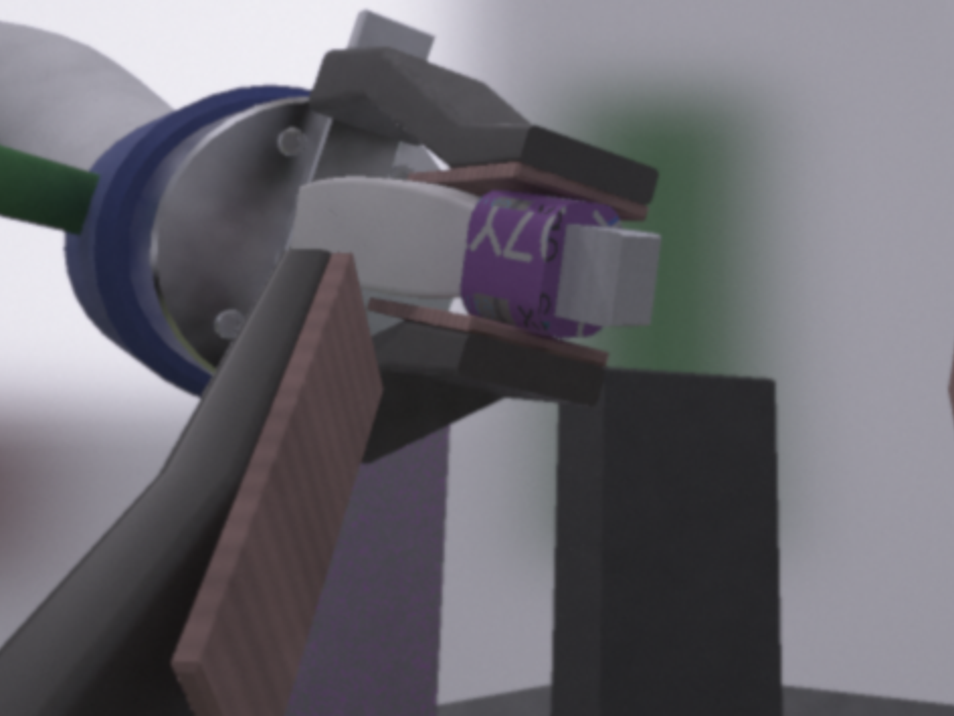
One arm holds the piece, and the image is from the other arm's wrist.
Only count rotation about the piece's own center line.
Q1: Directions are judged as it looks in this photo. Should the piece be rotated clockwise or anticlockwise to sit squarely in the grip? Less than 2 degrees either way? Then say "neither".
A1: Clockwise
